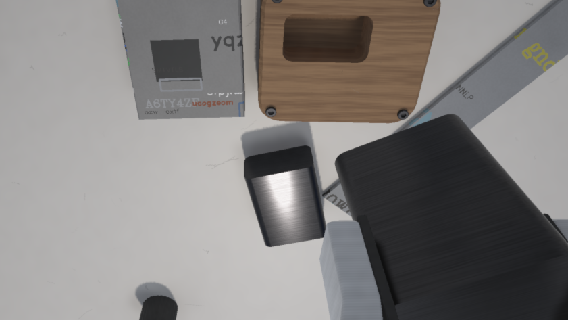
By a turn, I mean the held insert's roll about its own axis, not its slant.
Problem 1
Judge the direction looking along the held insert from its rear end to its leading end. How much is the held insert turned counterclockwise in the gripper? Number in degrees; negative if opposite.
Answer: 25
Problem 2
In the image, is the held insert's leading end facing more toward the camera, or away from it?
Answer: Away
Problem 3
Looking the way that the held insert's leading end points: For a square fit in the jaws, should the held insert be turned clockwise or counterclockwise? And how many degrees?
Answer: 25° clockwise
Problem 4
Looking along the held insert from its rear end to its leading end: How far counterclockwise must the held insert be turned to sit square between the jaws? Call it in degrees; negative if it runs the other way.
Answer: -25
